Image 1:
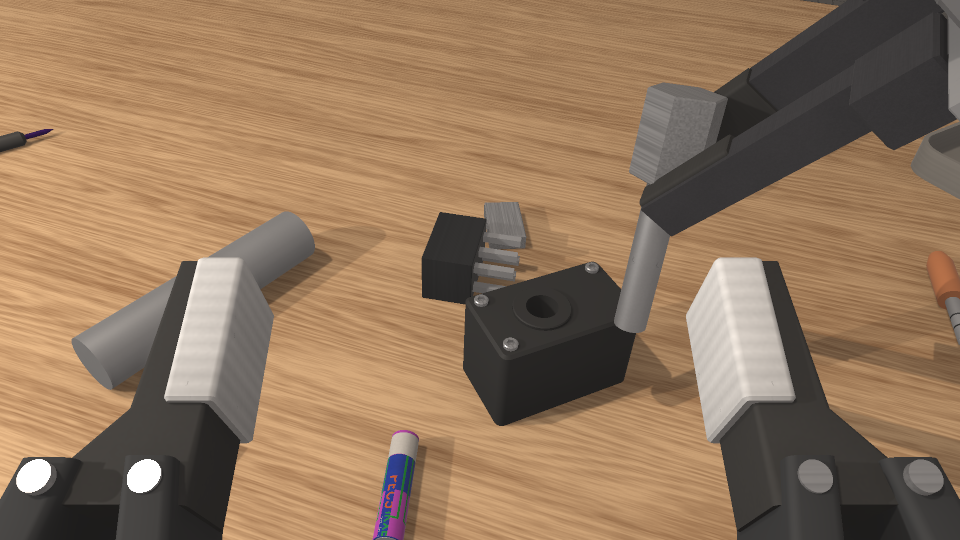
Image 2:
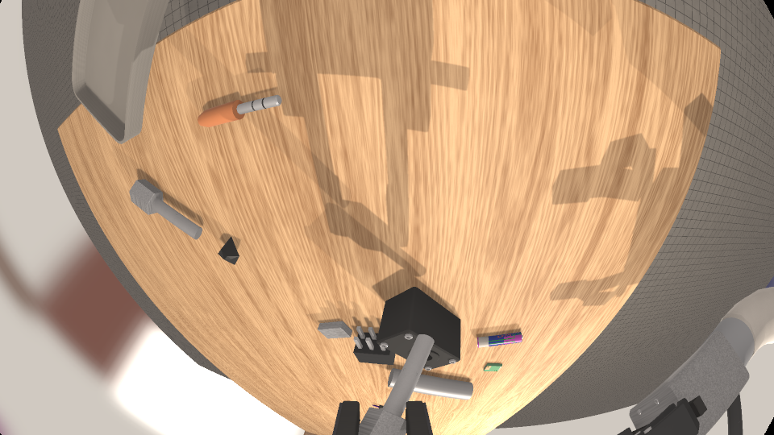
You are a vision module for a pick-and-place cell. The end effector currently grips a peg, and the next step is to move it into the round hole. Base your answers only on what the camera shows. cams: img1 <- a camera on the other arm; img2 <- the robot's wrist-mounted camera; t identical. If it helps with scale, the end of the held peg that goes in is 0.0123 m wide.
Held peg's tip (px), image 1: (629, 324)
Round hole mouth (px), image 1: (542, 306)
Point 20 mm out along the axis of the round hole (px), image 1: (547, 268)
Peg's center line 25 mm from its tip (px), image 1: (644, 266)
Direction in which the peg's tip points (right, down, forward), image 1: [-0.12, 0.89, 0.43]
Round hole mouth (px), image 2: (424, 357)
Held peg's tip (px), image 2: (425, 339)
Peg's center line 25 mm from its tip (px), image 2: (412, 369)
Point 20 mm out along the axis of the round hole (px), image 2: (421, 380)
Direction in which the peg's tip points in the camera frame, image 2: [0.43, -0.55, 0.72]
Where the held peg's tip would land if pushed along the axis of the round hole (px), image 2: (425, 337)
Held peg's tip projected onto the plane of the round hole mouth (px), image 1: (629, 327)

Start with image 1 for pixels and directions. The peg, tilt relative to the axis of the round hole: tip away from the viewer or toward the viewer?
Toward

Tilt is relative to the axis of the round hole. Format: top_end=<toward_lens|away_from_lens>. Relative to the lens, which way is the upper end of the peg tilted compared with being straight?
top_end=away_from_lens

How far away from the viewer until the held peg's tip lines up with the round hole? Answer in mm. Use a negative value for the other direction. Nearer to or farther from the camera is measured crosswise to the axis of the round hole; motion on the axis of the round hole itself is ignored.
2.1

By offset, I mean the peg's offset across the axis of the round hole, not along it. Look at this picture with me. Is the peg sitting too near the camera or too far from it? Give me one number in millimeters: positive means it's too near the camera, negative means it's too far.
+2.1 mm

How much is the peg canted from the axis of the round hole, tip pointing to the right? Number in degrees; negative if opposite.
-1

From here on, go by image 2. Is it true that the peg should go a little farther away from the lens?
Yes

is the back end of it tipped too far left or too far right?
left
